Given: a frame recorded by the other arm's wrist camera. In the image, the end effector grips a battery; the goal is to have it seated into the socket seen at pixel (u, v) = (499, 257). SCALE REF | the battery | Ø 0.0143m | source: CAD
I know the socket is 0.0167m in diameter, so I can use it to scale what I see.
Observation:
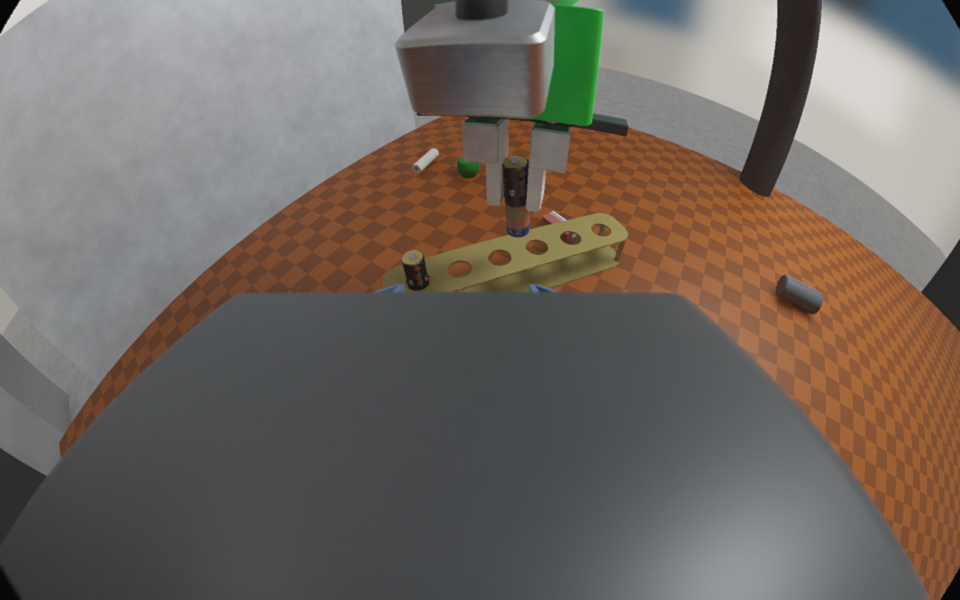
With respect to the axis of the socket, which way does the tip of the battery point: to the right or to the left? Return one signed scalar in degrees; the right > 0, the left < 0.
4.2
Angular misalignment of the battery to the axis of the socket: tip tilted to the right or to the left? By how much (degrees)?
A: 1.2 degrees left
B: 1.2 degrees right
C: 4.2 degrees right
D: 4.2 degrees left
C
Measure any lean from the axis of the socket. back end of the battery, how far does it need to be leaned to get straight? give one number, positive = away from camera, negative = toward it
+4.6°
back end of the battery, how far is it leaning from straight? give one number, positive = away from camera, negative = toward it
-4.6°
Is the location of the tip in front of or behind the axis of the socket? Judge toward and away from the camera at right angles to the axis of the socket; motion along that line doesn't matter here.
in front
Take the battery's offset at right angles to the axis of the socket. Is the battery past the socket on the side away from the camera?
No
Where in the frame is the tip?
[518, 230]
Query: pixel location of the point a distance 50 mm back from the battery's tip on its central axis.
[515, 161]
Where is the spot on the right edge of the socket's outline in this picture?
[511, 258]
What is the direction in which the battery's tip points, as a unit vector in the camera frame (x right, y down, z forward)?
[0.11, 0.58, 0.81]
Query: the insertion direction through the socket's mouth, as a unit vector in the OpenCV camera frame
[0.03, 0.65, 0.76]
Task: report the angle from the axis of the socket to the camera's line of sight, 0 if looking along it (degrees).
47.1 degrees
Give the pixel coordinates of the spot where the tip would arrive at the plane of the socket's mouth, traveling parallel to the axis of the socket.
[516, 262]
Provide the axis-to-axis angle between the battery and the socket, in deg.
6.2 degrees
